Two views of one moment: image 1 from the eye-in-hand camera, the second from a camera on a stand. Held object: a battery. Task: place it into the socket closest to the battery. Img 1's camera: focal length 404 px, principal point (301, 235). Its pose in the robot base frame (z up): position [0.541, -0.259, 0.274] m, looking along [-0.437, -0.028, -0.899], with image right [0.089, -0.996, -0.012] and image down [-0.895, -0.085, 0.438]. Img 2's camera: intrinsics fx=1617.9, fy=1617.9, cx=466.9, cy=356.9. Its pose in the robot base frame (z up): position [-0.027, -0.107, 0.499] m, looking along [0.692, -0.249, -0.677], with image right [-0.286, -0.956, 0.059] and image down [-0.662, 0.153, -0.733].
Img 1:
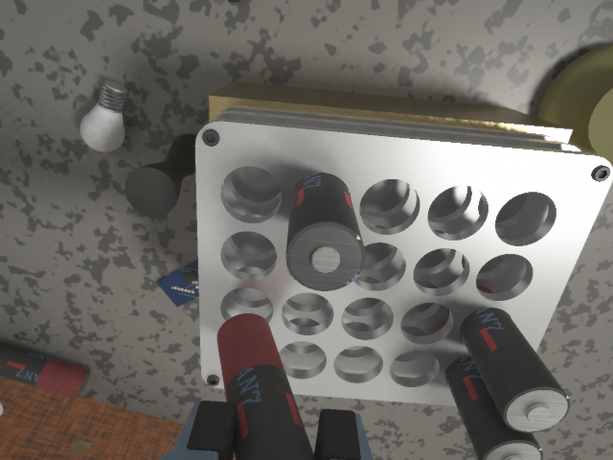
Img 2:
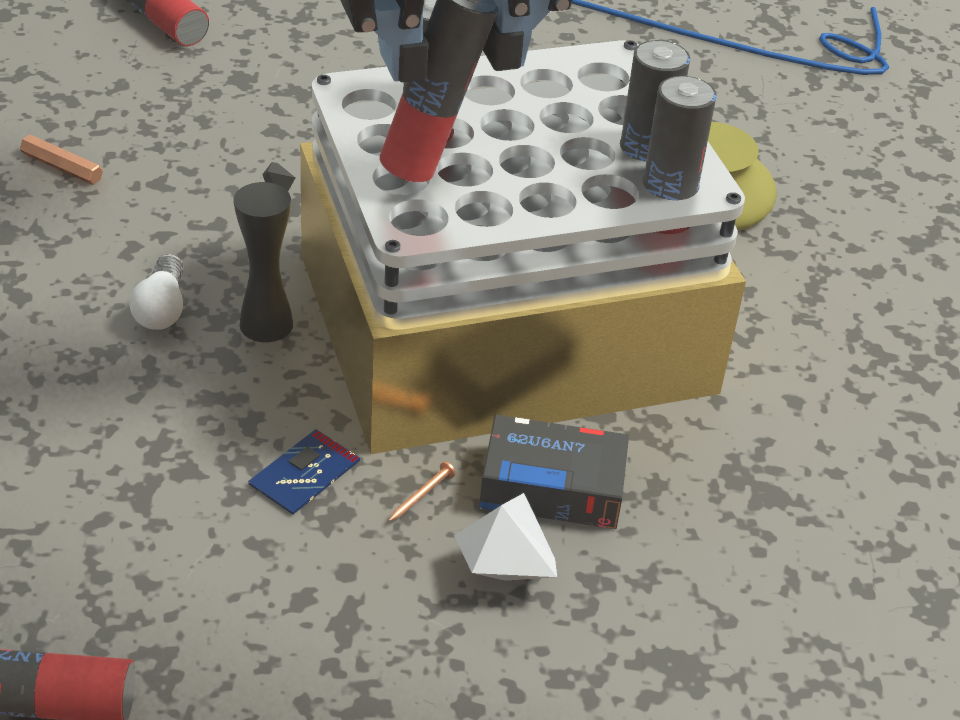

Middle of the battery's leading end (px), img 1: (243, 334)
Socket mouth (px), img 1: (246, 309)
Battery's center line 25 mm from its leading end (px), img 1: (255, 382)
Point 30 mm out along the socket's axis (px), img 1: (235, 363)
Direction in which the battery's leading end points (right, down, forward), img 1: [-0.28, -0.43, 0.86]
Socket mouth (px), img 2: (401, 177)
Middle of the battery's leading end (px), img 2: (406, 166)
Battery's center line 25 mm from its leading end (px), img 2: (428, 108)
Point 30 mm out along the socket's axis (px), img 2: (404, 109)
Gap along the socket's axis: 9 mm
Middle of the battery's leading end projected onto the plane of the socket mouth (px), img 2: (405, 185)
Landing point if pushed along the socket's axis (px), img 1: (246, 320)
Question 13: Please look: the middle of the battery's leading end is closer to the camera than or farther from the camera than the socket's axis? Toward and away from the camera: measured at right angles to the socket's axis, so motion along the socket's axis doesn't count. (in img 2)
Closer
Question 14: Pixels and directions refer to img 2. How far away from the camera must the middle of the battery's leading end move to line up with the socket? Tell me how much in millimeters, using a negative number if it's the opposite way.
5
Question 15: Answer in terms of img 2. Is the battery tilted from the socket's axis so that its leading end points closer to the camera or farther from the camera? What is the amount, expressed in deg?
6° closer
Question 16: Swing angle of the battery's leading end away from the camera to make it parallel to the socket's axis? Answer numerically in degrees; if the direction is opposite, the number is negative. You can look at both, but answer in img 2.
6
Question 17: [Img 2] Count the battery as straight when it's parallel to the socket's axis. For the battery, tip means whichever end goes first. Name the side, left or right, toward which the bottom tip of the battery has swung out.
left
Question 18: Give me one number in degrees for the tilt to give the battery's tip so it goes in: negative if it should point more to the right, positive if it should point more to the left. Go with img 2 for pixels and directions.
-16°
